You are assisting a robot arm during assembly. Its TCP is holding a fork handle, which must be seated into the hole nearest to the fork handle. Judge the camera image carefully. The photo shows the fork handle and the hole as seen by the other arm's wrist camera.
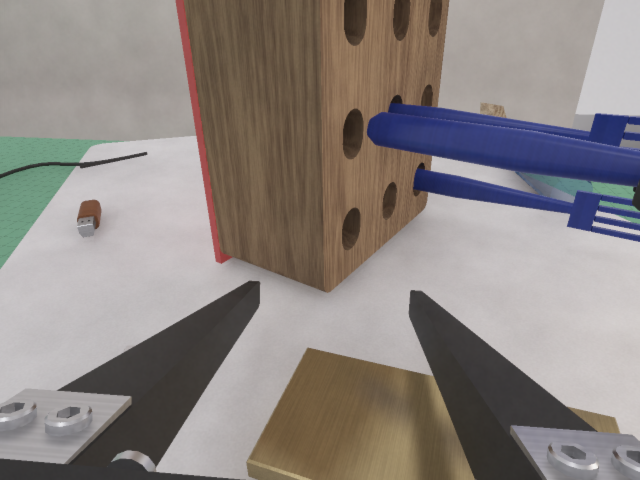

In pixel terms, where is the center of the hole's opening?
[353, 134]
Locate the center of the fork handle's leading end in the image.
[371, 127]
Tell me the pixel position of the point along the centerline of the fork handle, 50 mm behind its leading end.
[505, 148]
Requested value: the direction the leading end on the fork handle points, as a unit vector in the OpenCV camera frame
[-0.74, -0.29, 0.61]
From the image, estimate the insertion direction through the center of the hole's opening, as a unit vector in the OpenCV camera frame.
[-0.82, -0.25, 0.51]
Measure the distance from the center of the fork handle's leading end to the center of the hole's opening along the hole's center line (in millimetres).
8.9 mm
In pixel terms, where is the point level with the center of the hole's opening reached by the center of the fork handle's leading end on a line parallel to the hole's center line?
[351, 124]
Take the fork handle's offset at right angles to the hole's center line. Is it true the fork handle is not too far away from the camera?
Yes
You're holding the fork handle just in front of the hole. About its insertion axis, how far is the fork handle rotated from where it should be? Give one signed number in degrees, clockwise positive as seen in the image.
+19°
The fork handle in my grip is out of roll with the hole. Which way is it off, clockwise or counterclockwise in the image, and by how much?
Clockwise, by 19°.
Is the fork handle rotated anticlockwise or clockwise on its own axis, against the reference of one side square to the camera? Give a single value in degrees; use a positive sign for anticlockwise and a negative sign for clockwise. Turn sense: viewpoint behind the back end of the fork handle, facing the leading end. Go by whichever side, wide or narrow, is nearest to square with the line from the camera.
-4
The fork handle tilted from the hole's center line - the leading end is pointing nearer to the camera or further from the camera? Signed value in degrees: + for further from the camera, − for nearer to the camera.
8
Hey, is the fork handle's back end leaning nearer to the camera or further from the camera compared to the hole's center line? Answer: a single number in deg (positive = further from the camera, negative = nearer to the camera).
-8
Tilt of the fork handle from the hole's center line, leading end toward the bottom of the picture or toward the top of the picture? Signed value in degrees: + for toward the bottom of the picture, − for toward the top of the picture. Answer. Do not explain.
-1
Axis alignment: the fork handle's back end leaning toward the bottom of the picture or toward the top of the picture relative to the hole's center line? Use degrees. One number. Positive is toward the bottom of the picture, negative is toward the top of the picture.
1
